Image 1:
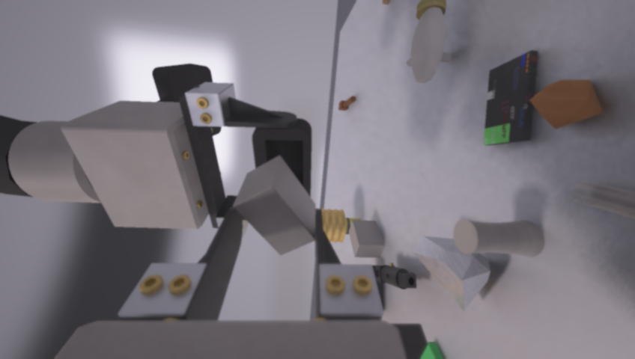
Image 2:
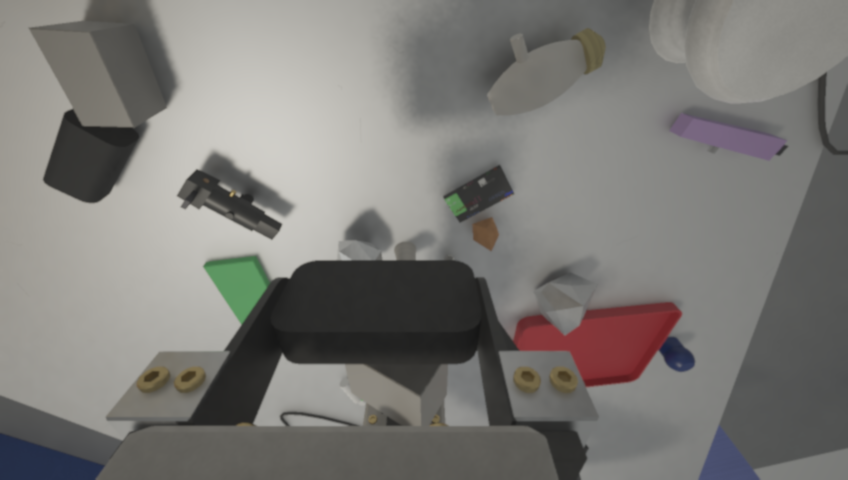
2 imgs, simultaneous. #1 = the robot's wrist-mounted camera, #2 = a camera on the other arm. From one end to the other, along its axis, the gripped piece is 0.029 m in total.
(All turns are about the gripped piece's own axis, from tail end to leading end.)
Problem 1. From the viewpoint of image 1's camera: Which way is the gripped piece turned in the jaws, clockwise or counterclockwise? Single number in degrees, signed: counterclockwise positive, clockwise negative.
32

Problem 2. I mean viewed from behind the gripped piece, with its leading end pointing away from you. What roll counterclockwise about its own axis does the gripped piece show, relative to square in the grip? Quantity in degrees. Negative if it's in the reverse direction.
32
